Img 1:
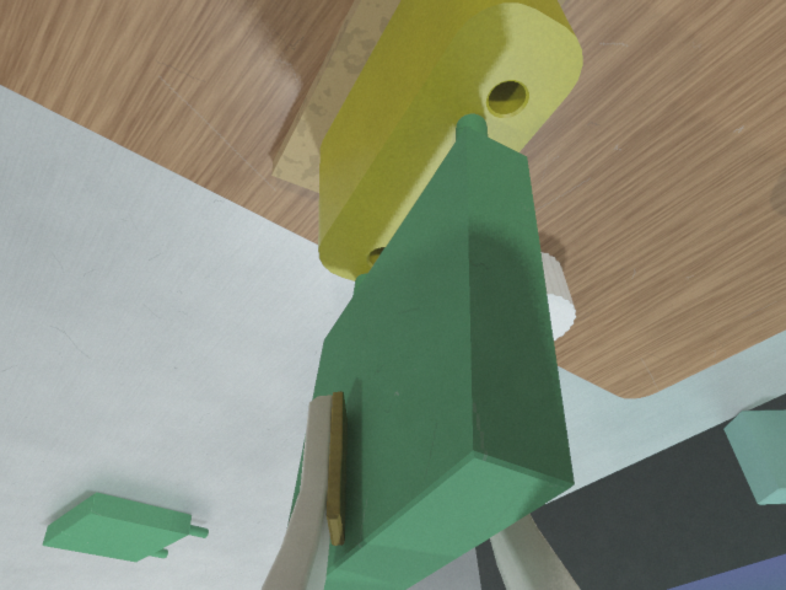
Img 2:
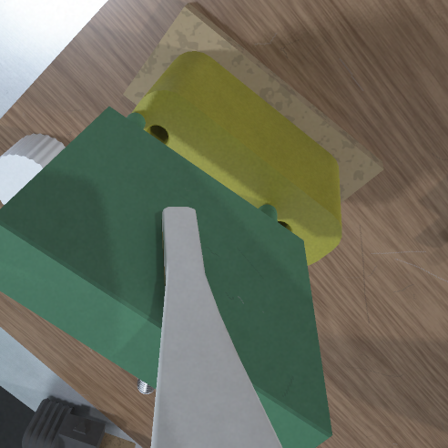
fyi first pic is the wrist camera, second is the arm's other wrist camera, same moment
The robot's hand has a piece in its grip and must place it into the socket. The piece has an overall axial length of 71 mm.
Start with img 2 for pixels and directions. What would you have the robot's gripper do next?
Swing the piece's back end 3° to the left and 9° further from the camera, pivoting on its leading end. Twist it 3° clockwise, as seen from its back end. Move the piece 6 mm to the right and 4 mm further from the camera. Then slide it straight in.
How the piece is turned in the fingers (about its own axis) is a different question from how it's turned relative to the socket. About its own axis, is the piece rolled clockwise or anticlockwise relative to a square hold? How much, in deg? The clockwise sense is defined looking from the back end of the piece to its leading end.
29° clockwise
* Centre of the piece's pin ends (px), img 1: (413, 212)
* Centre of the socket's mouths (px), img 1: (438, 188)
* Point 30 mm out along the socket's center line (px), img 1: (458, 307)
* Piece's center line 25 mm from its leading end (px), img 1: (406, 301)
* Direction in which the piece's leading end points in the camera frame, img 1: [0.07, -0.72, 0.70]
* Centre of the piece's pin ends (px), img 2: (202, 167)
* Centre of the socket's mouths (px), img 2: (219, 185)
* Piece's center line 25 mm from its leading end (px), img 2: (190, 209)
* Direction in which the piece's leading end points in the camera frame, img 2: [0.17, -0.40, 0.90]
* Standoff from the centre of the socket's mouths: 1 mm
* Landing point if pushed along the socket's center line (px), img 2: (203, 166)
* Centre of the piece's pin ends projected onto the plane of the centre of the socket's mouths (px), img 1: (413, 210)
